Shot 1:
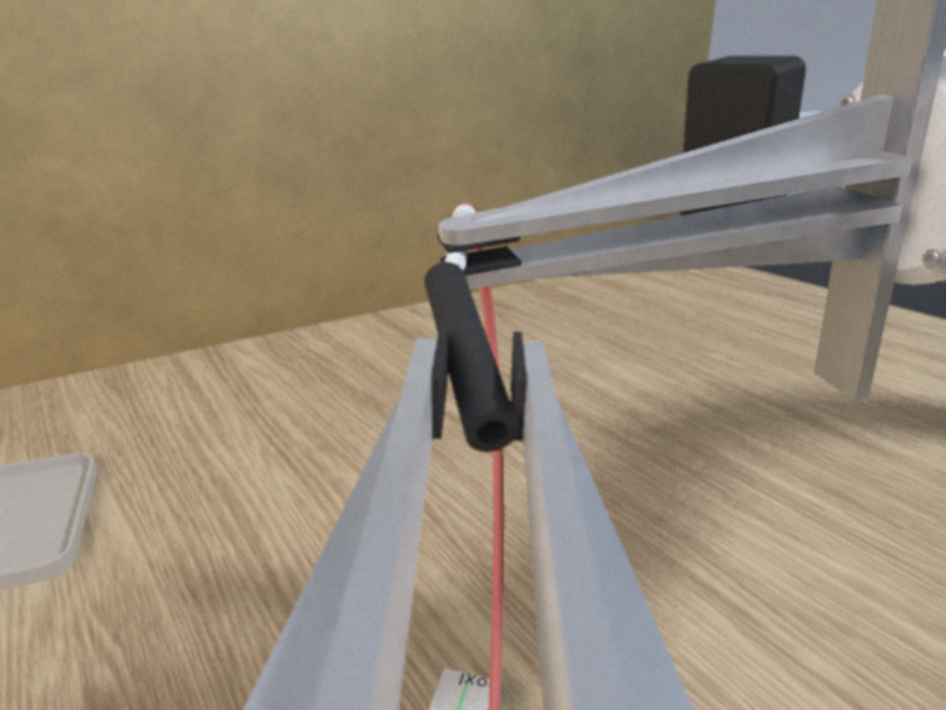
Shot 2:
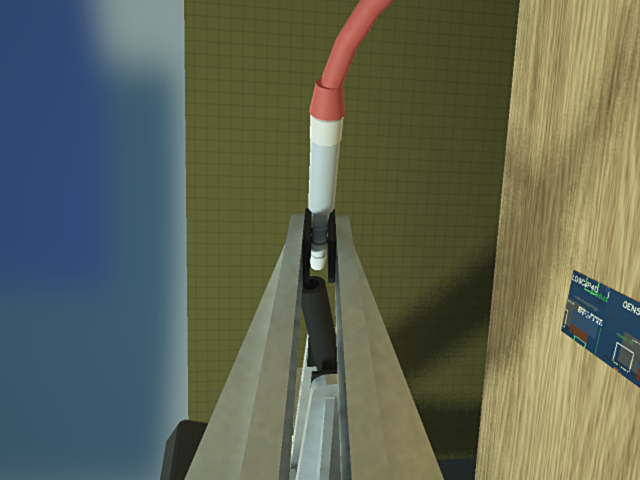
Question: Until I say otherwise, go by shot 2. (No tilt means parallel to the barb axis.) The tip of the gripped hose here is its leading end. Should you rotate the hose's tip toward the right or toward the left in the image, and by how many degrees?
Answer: Toward the right, 13°

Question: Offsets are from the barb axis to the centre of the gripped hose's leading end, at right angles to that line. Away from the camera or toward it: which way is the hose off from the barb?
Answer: away

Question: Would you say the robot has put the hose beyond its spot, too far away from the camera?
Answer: Yes

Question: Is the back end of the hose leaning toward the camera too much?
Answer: Yes

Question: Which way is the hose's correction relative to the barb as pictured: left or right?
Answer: Right

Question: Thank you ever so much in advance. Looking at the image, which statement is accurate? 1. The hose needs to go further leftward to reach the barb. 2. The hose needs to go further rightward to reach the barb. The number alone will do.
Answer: 2

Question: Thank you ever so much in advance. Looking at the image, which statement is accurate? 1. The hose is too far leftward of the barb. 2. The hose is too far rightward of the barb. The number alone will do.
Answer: 1
